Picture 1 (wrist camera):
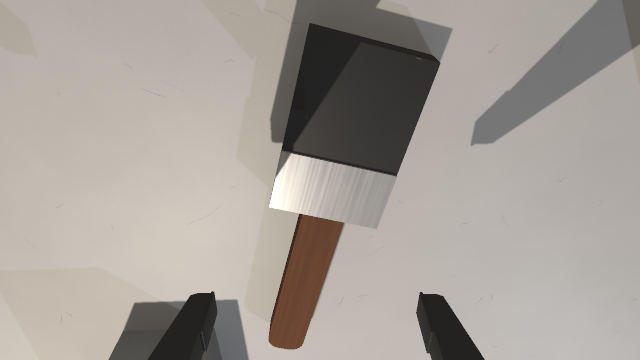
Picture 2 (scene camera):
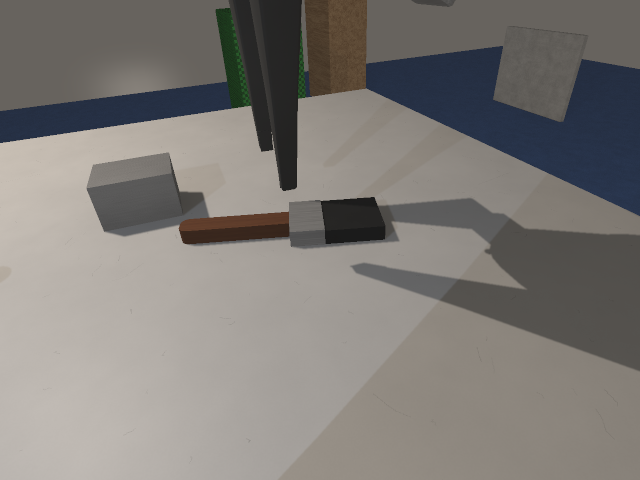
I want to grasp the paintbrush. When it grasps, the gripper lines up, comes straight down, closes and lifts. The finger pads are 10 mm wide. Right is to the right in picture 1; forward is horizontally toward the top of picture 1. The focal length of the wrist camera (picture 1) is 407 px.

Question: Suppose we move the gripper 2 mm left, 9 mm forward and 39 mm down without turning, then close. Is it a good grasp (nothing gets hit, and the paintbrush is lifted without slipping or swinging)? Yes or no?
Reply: No

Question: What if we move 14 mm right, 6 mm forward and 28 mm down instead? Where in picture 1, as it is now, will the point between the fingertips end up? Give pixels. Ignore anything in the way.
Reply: [354, 236]

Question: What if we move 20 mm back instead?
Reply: [317, 342]
